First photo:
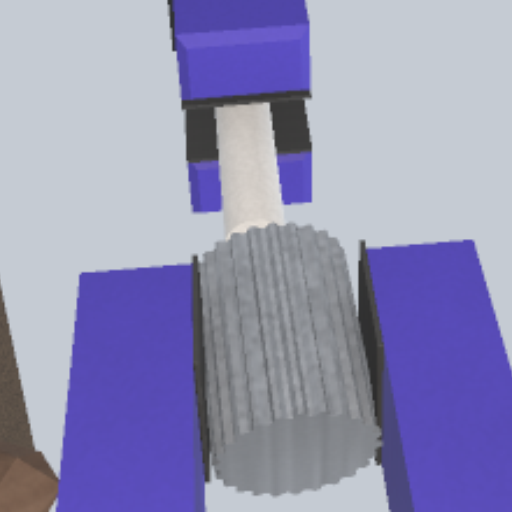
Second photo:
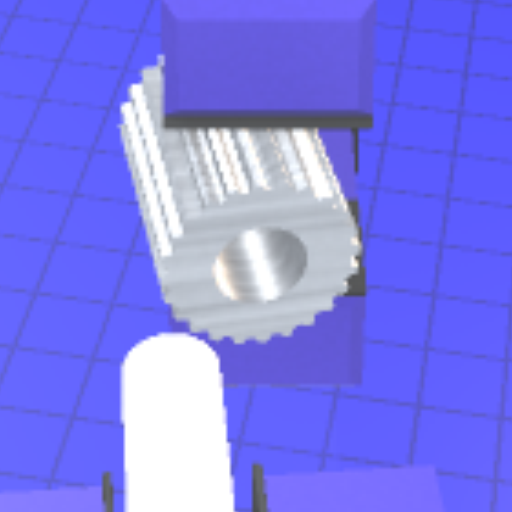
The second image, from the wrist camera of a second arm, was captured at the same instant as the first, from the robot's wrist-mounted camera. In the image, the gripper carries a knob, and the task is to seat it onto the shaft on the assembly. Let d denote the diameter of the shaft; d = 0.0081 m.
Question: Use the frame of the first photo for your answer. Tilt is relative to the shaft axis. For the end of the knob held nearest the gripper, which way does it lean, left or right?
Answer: right

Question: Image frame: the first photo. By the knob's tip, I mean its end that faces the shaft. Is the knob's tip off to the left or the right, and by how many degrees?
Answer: The left, 2°

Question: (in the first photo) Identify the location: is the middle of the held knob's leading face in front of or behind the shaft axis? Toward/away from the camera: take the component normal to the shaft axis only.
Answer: In front

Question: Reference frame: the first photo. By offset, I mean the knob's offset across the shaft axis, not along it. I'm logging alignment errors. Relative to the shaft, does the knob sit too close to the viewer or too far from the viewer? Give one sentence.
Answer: It sits too close to the viewer.

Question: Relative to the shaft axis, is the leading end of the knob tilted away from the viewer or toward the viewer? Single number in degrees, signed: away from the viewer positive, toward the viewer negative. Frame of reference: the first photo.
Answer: -7

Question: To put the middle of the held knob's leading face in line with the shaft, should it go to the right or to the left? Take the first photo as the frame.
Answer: Left

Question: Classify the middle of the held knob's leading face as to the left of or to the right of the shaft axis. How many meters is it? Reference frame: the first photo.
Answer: Right, 0.0015 m
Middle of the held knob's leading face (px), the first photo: (270, 268)
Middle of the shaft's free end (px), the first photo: (256, 241)
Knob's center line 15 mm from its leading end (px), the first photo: (287, 382)
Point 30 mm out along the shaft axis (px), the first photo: (277, 444)
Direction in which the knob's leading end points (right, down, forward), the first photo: [-0.17, -0.67, 0.72]
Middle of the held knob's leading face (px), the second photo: (261, 265)
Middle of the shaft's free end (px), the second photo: (170, 371)
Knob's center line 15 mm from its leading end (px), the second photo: (228, 165)
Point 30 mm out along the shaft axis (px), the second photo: (155, 165)
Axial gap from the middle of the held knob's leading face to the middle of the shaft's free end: 0.0121 m
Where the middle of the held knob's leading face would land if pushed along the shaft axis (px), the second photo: (274, 355)
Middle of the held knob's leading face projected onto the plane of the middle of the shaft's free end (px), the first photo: (262, 195)
